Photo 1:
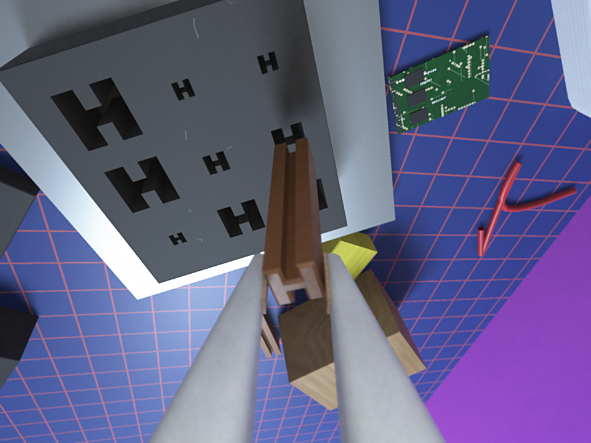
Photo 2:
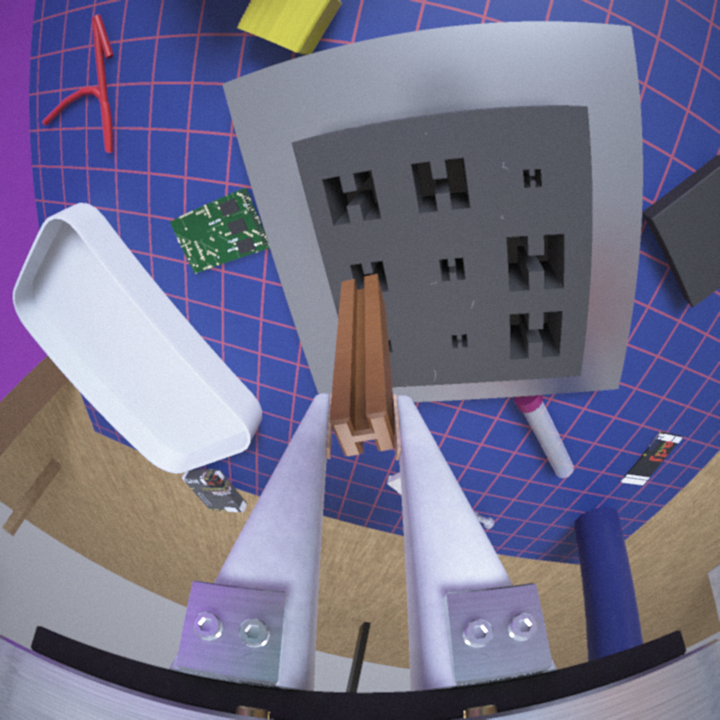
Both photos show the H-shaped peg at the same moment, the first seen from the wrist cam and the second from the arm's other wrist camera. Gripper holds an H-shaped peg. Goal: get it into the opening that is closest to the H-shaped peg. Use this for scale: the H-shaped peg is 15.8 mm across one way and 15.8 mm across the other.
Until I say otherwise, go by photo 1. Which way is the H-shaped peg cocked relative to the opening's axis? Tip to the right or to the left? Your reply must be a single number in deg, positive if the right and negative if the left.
9

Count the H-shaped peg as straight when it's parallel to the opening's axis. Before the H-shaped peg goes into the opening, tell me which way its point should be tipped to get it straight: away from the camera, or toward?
Toward

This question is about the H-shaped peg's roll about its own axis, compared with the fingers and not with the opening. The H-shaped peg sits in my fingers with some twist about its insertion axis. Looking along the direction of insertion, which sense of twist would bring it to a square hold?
Clockwise

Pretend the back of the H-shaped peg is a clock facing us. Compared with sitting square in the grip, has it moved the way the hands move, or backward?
It has moved backward, 16°.

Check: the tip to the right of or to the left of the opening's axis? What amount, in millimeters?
0.0 mm
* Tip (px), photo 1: (295, 154)
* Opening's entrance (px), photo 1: (289, 140)
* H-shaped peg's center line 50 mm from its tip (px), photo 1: (295, 217)
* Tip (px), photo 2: (363, 292)
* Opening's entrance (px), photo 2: (369, 278)
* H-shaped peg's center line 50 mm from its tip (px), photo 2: (364, 361)
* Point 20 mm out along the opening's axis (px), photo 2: (361, 296)
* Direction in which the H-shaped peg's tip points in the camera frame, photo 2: [0.00, -0.61, 0.79]
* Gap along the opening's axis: 15.3 mm
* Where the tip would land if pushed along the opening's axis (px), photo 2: (369, 278)
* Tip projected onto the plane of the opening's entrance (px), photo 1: (289, 140)
